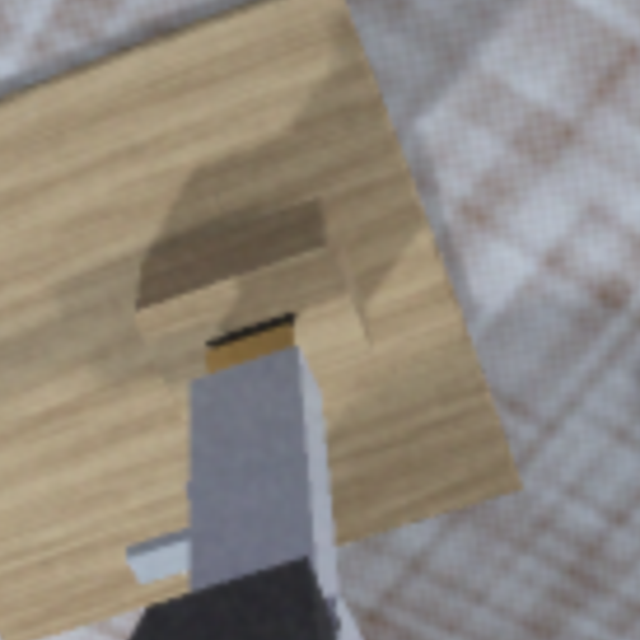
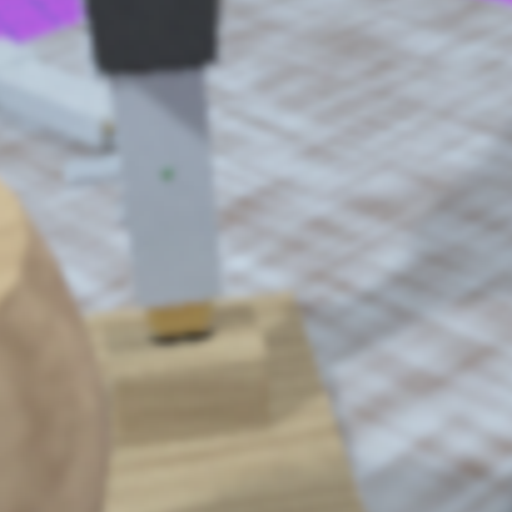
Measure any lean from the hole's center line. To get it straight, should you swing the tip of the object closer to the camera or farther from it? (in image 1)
farther
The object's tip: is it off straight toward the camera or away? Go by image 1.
Toward, by 8°.
